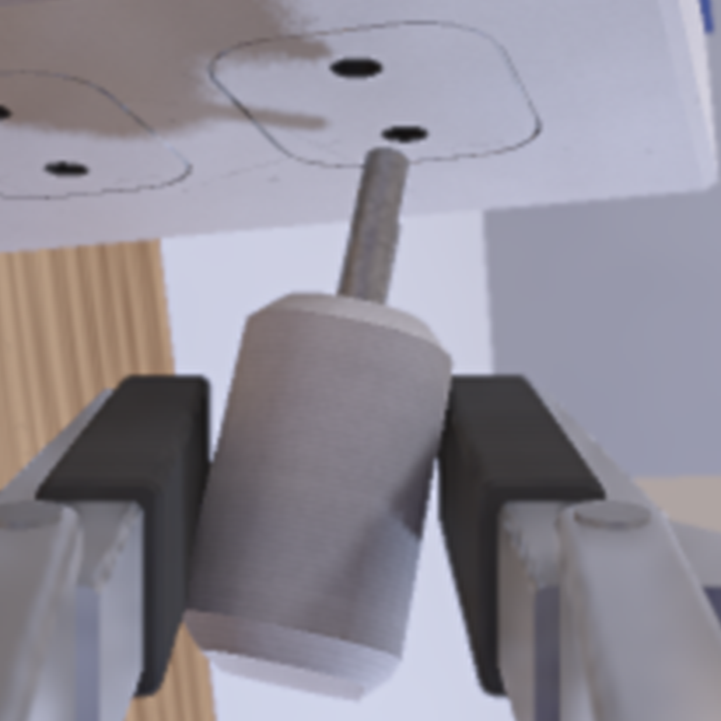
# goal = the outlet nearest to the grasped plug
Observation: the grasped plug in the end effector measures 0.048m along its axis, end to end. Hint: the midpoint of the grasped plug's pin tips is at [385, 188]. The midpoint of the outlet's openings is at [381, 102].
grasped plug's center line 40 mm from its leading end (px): [304, 587]
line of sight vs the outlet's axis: 68°
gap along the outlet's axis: 10 mm
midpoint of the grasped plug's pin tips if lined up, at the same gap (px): [382, 189]
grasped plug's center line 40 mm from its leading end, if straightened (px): [388, 598]
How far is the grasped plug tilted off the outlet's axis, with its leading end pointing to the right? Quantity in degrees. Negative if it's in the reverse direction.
11
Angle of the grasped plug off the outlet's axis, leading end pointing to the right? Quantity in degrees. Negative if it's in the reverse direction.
11
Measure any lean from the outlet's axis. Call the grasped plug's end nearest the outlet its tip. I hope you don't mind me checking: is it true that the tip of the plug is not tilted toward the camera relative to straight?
Yes
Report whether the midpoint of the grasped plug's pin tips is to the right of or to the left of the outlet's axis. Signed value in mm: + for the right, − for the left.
0
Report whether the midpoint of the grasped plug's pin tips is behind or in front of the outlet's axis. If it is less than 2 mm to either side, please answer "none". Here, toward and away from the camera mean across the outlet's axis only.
none
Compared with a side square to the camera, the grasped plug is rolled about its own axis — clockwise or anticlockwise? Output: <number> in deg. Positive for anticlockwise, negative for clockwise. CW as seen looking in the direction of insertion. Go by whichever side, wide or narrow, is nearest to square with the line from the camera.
2
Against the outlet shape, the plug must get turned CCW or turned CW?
CCW
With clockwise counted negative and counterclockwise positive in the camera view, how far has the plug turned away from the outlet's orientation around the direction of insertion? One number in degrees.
-17°
